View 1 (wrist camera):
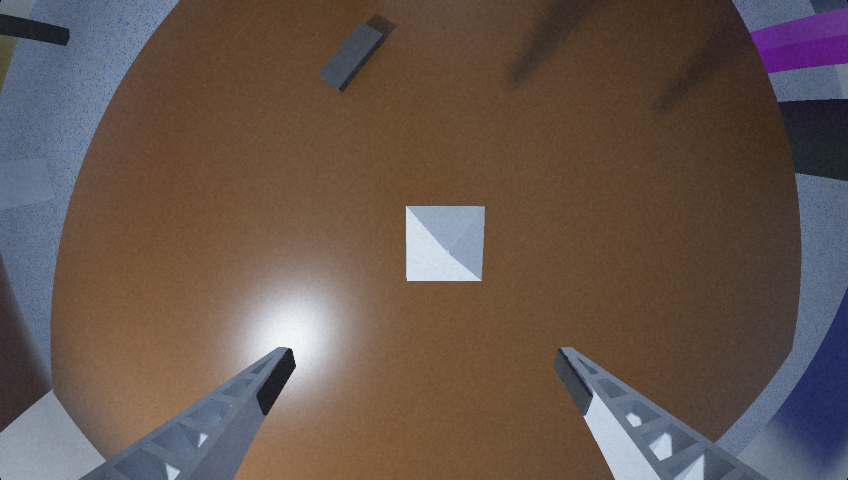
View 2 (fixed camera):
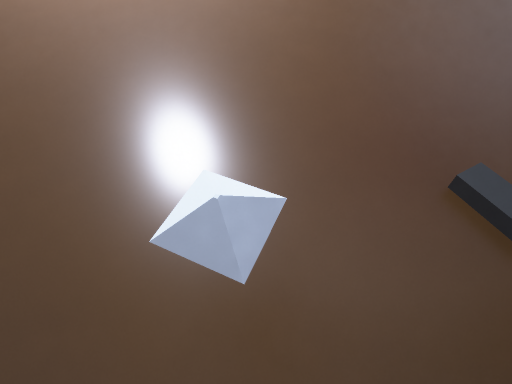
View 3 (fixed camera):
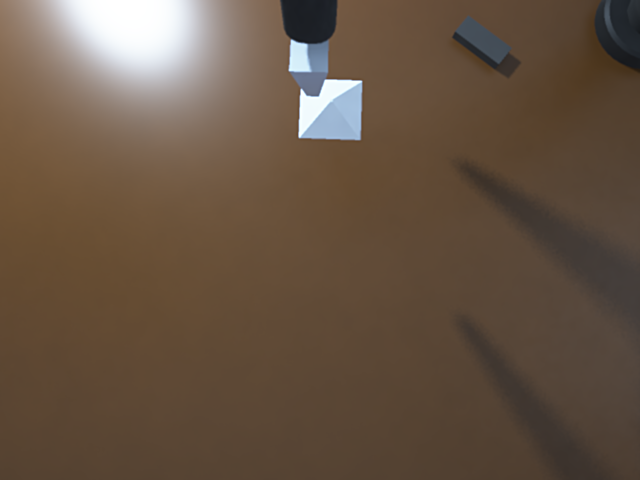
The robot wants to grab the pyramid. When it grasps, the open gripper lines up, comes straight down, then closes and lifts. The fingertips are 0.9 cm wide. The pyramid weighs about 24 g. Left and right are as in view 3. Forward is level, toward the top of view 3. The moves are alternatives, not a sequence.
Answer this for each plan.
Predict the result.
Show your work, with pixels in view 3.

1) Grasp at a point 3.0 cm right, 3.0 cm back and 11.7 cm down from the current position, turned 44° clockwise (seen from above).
Open fingertips: [309, 155] and [387, 82]
Their height above the table: 1.2 cm
Way in: clear.
The fingers overlap it by 0.1 cm from their tips.
They meet a corner or a slope.
That's too steep for friction to hold.
Answer: It slips out of the fingers as they lift.

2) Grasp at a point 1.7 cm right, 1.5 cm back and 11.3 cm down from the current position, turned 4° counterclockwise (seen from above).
Open fingertips: [333, 50] and [337, 155]
Their height above the table: 1.6 cm
Way in: clear.
The fingers overlap it by 0.6 cm from their tips.
They meet a corner or a slope.
That's too steep for friction to hold.
Answer: It slips out of the fingers as they lift.
